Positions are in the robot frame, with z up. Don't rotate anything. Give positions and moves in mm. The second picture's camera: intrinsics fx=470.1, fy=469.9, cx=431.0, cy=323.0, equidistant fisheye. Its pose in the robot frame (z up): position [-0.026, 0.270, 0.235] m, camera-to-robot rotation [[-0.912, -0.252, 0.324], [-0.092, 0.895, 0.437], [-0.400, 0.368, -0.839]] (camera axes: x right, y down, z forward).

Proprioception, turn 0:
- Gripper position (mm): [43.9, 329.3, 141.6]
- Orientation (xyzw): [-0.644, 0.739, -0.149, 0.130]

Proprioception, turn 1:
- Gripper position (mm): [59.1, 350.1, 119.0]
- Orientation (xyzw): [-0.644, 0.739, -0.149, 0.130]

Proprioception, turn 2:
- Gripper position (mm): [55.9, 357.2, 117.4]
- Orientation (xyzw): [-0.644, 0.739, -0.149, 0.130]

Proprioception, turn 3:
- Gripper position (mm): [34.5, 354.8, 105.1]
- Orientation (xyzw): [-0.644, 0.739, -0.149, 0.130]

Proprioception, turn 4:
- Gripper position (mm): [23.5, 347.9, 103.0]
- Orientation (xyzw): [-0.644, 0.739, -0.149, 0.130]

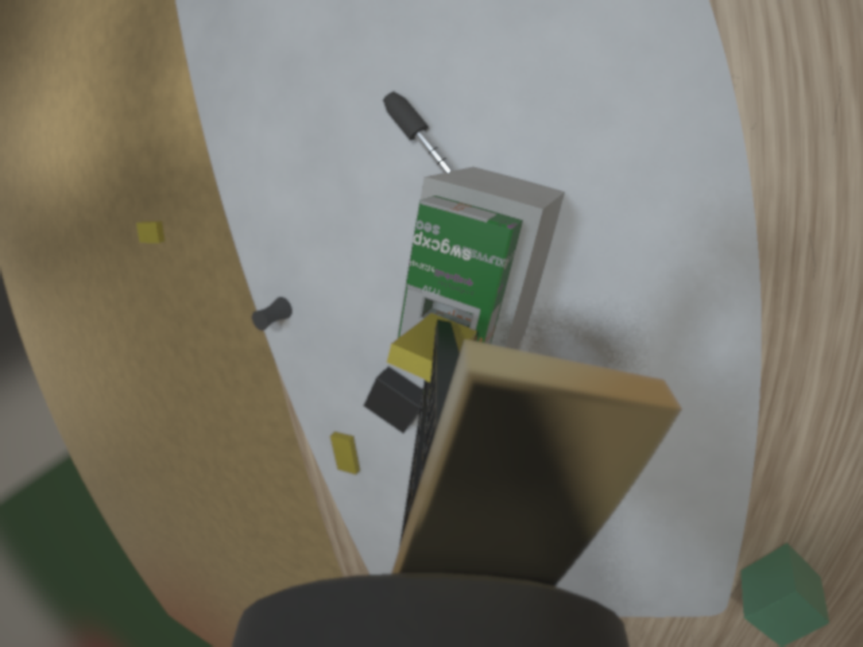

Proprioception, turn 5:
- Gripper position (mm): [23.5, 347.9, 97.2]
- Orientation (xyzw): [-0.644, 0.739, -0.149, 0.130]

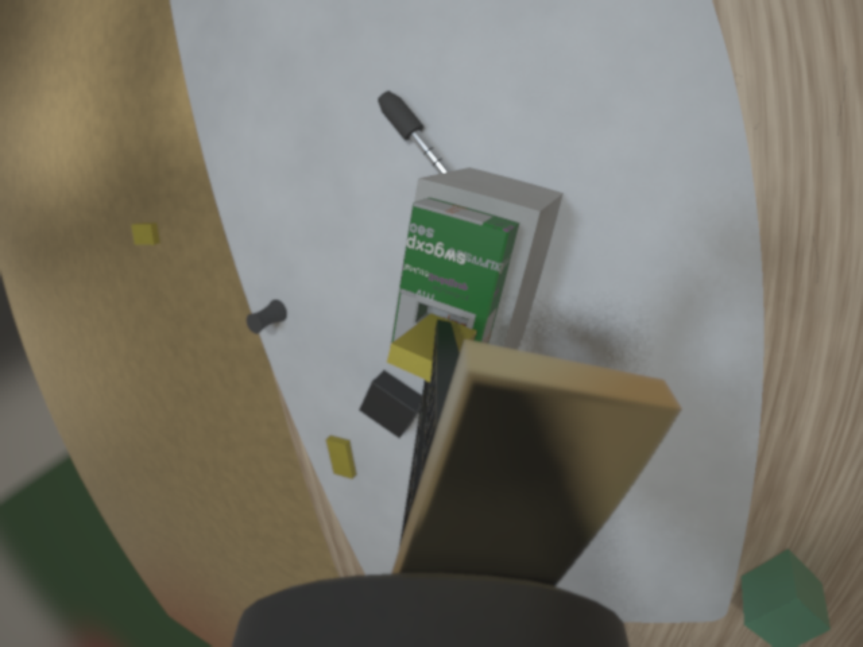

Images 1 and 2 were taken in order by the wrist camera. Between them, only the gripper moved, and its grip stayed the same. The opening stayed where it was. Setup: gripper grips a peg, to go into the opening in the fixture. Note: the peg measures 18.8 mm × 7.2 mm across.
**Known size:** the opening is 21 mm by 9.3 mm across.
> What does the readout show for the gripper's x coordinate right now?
23.5
